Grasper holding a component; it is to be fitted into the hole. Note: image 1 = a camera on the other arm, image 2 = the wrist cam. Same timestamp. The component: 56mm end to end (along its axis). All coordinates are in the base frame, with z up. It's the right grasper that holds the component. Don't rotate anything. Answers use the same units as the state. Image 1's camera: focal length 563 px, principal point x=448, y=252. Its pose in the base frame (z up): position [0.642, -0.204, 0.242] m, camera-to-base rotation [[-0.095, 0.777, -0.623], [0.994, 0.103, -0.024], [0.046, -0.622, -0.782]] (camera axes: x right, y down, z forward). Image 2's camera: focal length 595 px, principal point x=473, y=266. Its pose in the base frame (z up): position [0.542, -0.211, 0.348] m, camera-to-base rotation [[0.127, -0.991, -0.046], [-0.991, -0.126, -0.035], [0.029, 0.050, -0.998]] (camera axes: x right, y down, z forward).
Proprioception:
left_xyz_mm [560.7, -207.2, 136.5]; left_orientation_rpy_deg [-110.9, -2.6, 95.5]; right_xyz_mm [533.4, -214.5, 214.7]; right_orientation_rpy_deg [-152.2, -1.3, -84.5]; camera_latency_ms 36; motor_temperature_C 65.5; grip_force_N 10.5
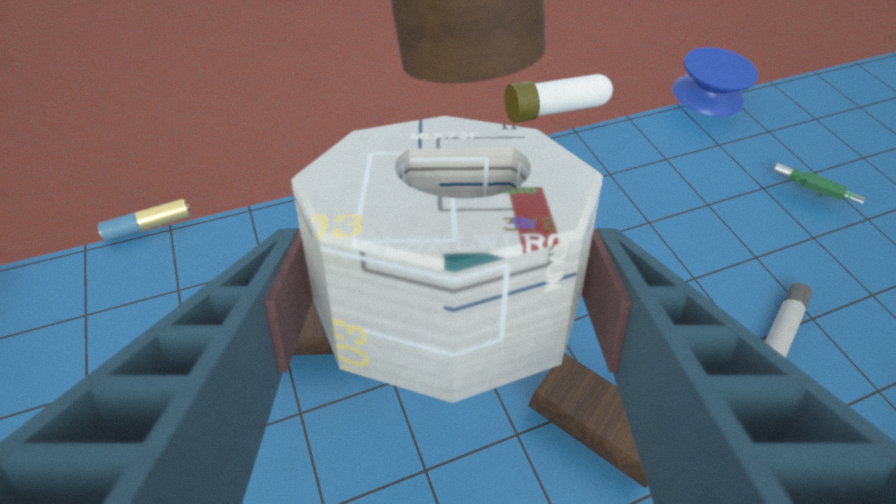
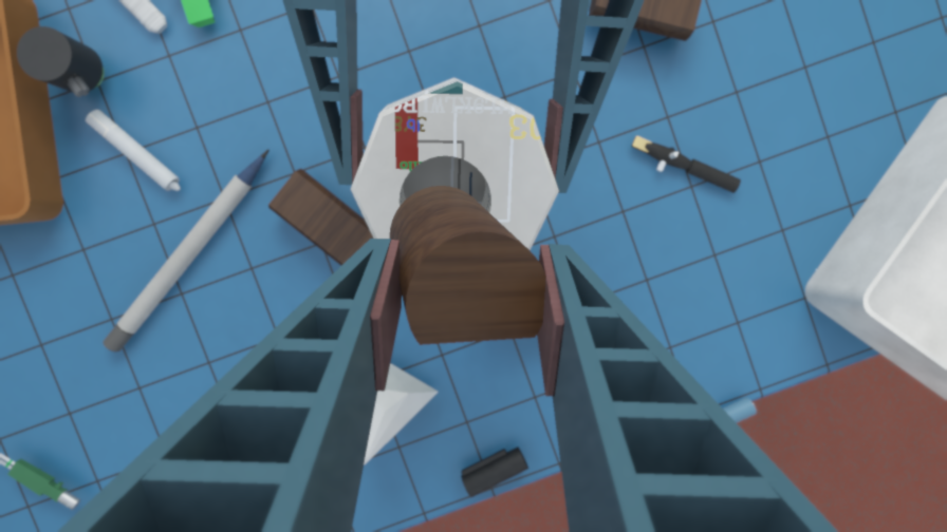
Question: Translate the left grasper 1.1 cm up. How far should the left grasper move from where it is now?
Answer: [0.0, 0.0, 11.0]
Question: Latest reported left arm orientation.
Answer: [-110.9, -2.6, 95.5]
